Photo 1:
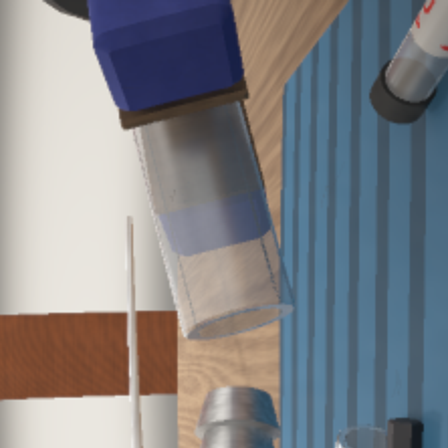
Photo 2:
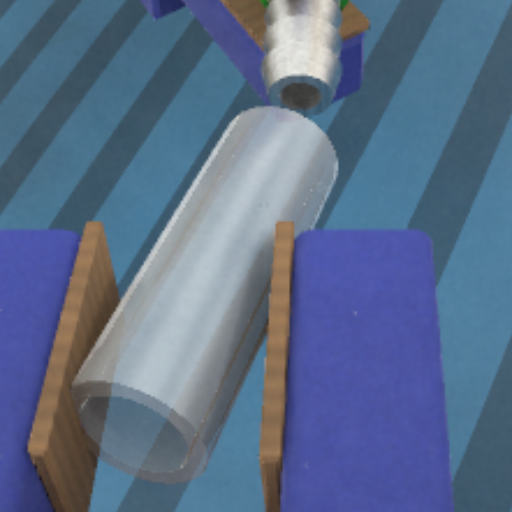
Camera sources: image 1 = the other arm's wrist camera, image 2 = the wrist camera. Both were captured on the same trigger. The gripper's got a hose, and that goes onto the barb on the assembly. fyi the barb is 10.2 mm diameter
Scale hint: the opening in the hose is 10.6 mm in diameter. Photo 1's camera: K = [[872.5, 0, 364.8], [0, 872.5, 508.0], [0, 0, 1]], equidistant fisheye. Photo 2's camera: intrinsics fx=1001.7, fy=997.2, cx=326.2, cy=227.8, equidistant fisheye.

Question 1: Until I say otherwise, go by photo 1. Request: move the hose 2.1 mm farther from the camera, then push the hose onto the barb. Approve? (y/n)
No. Swing the hose's tail end 17 degrees right and 13 degrees farther from the camera, pivoting on its leading end. Then make that move, and slide it straight on.
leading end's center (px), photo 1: (240, 322)
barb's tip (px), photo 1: (238, 398)
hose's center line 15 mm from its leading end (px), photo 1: (210, 209)
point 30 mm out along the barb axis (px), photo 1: (246, 188)
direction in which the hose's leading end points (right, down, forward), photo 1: [0.27, 0.96, 0.05]
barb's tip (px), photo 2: (300, 96)
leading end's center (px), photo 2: (280, 155)
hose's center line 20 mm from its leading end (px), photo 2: (221, 267)
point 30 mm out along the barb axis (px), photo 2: (293, 310)
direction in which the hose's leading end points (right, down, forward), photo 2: [0.27, -0.63, 0.72]
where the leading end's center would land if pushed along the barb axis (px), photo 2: (283, 97)
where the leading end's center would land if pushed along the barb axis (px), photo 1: (238, 392)
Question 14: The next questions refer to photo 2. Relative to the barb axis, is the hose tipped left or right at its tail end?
left
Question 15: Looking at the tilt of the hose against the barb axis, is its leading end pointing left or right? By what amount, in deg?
16 degrees right
